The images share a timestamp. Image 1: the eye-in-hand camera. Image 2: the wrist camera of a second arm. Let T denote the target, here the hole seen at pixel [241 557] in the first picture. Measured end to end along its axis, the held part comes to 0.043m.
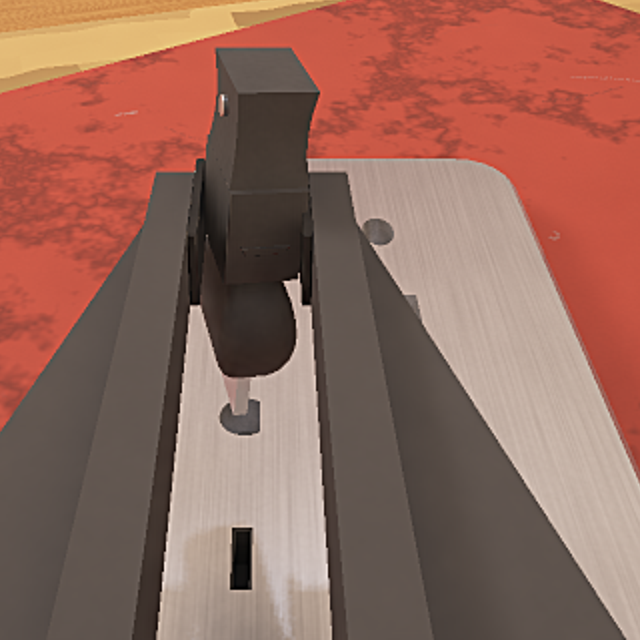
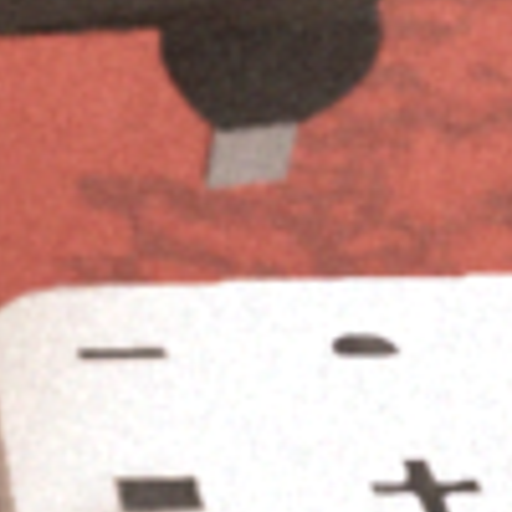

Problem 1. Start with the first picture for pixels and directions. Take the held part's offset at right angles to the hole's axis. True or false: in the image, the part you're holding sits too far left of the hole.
True
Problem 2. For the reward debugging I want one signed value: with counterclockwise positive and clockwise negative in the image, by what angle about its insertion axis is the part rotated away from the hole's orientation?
13°
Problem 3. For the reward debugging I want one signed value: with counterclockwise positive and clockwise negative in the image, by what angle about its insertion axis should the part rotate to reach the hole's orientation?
-13°
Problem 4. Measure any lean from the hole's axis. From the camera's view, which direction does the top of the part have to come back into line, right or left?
Left
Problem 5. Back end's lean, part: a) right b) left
a
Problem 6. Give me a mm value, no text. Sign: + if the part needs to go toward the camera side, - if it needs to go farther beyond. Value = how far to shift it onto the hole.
9.8
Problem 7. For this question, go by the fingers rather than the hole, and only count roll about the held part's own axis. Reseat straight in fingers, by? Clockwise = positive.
+13°
